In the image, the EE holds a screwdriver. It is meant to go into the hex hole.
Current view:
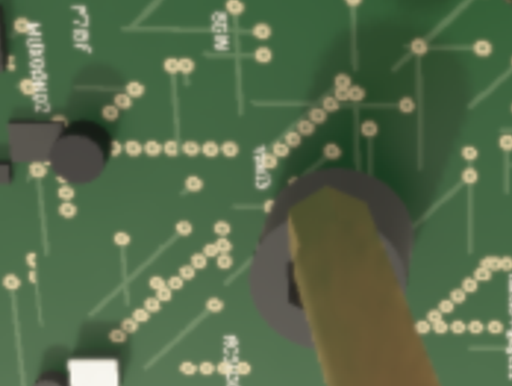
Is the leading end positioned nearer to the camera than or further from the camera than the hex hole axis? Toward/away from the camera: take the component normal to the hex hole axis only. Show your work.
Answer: Leading end at (327, 223), hex hole at (327, 283)
Gap along the axis ≈ 3.0 mm
Pushed straight in, it lands at (330, 212)
Its miss has a component of 69.0 px nearer to the camera
Scale that way ≈ 7.89 px/mm
Offset = 69.0 / 7.89 = 8.7 mm
Final answer: Nearer
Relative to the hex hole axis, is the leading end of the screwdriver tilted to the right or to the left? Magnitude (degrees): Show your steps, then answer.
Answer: Leading end at (327, 223)
30 mm back along its center line: (371, 351)
If it were straight, that would be at (292, 356)
The difference has a component of 75.4 px to the right
At about 10.55 px/mm, that's 75.4 / 10.55 = 7.1 mm
Its tail end leans asin(7.1 / 30) = 14° that way, so its leading end points to the left
Final answer: 14° left
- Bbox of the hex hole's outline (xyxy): [287, 244, 368, 320]
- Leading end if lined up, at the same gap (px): (325, 295)
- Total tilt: 14°
